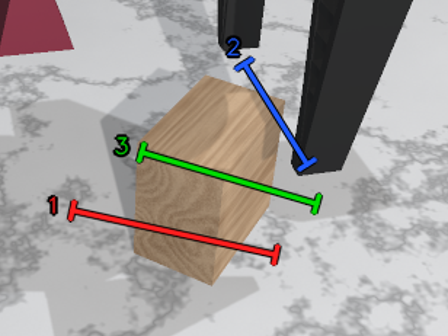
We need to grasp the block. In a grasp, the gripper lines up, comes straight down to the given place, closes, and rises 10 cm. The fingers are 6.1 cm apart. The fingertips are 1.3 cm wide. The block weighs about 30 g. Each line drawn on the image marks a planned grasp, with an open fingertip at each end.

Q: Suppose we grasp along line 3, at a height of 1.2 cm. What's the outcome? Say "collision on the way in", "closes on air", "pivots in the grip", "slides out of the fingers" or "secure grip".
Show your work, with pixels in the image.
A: Open fingertips: [141, 152] and [316, 203]
Way in: clear.
The fingers overlap it by 3.1 cm from their tips.
Width at the pads: 2.8 cm
Once gripped, the pads press on it about 5° from head-on.
Weight: about 30 g
Center of mass: [208, 177], 1.5 cm horizontally from the middle of where it's gripped
The pads can hold that.
Answer: secure grip
